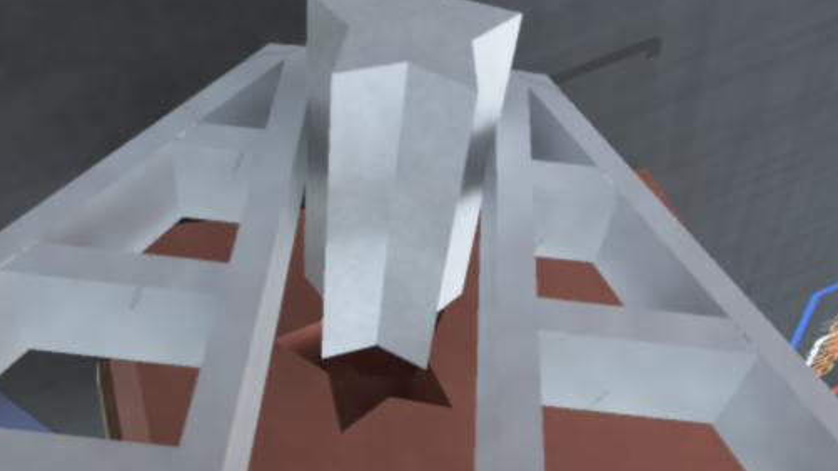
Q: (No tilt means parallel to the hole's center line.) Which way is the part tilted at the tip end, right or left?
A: Right
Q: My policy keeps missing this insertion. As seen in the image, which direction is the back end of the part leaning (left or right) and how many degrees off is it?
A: Left, 8.4 degrees
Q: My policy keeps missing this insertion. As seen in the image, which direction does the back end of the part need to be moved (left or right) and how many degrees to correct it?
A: Right, 8.4 degrees
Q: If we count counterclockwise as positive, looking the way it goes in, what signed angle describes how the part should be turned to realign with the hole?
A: 24.5°
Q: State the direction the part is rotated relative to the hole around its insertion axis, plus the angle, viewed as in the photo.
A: clockwise, 24.5°
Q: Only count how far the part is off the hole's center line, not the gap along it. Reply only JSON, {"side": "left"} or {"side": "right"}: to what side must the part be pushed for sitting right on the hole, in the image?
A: {"side": "right"}
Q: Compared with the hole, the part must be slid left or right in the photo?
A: Right
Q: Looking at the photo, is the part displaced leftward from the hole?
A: Yes
